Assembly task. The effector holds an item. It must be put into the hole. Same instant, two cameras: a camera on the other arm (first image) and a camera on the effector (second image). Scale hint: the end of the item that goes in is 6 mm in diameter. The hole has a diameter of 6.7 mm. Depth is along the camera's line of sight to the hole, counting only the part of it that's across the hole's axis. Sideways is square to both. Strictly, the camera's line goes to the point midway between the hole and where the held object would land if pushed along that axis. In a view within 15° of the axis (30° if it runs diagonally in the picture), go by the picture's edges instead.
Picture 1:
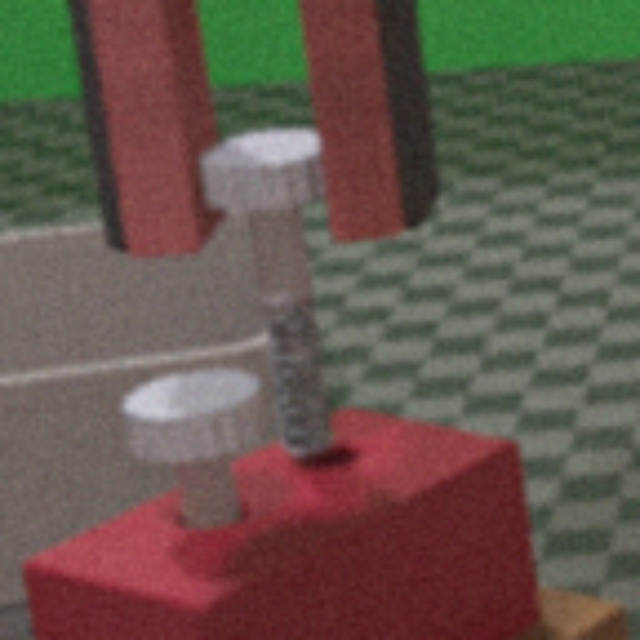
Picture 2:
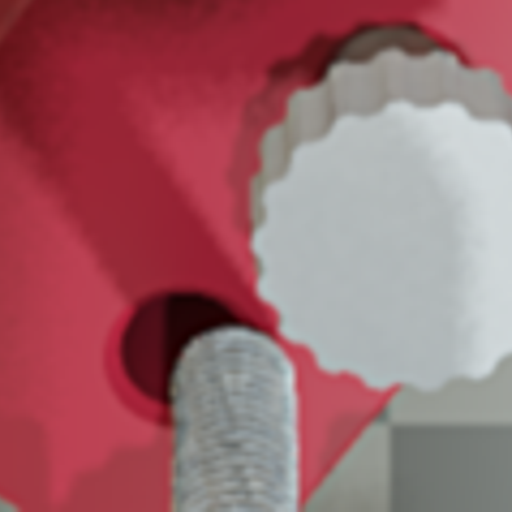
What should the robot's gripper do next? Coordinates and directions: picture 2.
Move the item 2.5 mm to the left. Then guide it straight in.
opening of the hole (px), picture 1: (331, 455)
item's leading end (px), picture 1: (308, 444)
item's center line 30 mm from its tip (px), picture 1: (273, 204)
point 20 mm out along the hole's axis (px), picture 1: (308, 297)
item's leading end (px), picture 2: (233, 378)
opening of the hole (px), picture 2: (184, 358)
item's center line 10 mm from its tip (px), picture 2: (235, 496)
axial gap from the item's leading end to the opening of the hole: 1.5 mm
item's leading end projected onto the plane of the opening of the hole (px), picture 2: (233, 362)
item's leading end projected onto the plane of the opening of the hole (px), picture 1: (310, 456)
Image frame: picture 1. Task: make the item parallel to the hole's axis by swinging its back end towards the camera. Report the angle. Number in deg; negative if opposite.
-0.1
